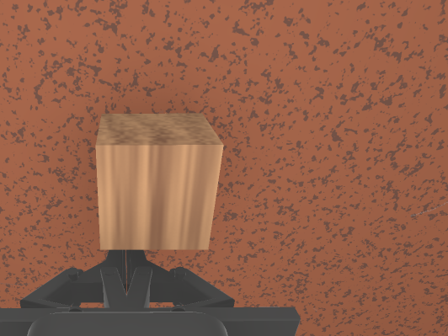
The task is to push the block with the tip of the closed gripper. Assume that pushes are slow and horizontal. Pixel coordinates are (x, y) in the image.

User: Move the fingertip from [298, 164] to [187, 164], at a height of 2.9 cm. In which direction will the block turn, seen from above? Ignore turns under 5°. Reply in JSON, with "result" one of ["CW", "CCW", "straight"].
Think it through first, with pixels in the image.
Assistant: In the image, it goes mostly left.
The center of mass is at [152, 179]. Projected to the push's height, it's at [155, 192].
The push's line passes above the center of mass.
Pushing left, above the center of mass, turns it counterclockwise.
Answer: {"result": "CCW"}
